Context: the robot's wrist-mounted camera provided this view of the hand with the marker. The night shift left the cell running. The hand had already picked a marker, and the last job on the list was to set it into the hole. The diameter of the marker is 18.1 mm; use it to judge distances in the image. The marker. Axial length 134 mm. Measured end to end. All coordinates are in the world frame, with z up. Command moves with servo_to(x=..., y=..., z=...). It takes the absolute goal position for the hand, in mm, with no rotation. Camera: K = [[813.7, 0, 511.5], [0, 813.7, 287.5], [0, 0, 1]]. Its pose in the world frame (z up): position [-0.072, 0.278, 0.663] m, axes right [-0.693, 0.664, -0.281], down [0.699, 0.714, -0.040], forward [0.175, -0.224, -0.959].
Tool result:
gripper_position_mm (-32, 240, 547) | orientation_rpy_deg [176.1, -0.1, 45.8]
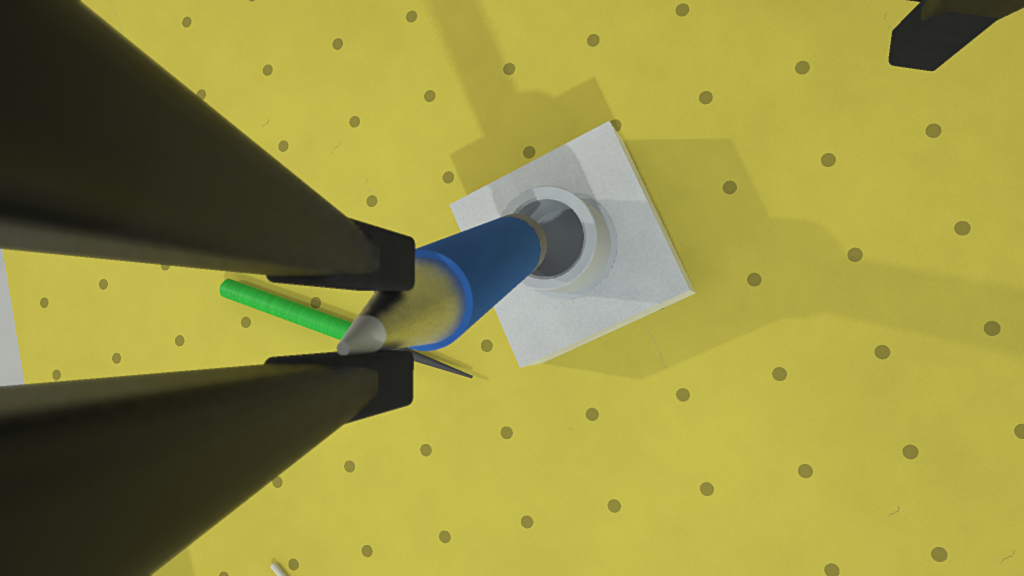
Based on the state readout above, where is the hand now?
(-32, 240, 547)

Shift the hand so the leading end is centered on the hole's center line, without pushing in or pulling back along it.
servo_to(x=-38, y=242, z=547)
